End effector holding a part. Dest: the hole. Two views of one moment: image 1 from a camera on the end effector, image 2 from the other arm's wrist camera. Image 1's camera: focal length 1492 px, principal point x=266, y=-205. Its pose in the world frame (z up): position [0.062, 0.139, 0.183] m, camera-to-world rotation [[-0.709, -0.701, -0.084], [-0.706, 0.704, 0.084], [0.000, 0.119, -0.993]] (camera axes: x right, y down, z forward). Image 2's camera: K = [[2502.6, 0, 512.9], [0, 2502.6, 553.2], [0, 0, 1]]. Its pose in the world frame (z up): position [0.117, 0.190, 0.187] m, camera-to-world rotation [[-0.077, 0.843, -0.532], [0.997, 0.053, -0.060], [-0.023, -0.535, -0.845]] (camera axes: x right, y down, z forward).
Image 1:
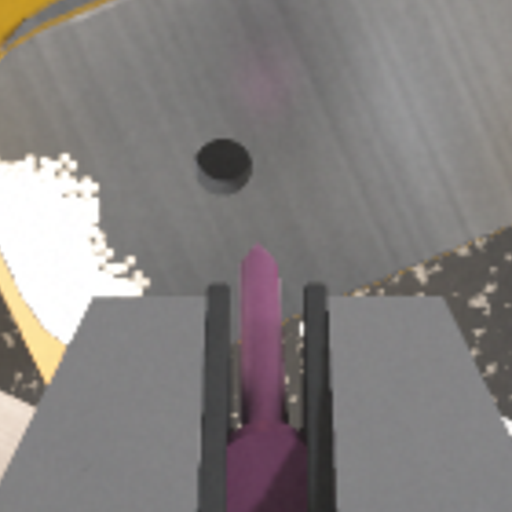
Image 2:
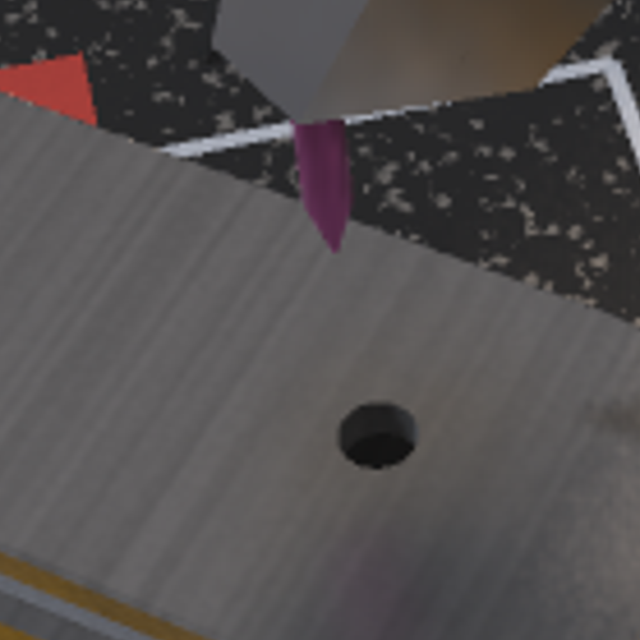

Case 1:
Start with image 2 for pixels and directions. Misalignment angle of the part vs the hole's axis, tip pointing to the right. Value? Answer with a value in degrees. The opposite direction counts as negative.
0
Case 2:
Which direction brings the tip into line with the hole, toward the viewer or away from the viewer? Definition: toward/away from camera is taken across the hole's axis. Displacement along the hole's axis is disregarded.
toward
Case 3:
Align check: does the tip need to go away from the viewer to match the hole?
no
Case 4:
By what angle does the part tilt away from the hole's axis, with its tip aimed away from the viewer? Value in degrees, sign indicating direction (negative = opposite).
-1
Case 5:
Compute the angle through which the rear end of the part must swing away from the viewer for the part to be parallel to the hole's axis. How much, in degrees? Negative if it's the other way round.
-1
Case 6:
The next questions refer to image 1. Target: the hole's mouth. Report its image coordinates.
x=223, y=167
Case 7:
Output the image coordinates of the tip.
x=257, y=245
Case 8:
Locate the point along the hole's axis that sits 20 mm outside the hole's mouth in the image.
x=214, y=274
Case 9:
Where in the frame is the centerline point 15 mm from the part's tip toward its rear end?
x=261, y=348
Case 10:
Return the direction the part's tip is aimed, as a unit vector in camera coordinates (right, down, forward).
[-0.02, -0.13, 0.99]
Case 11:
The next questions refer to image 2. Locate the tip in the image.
x=335, y=250
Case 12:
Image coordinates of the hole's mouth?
x=378, y=435
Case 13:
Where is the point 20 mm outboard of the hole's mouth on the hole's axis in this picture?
x=352, y=216
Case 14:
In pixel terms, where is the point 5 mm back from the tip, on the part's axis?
x=326, y=188
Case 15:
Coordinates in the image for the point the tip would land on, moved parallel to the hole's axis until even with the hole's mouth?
x=354, y=400
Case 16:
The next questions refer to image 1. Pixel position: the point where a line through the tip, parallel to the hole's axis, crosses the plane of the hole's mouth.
x=258, y=173
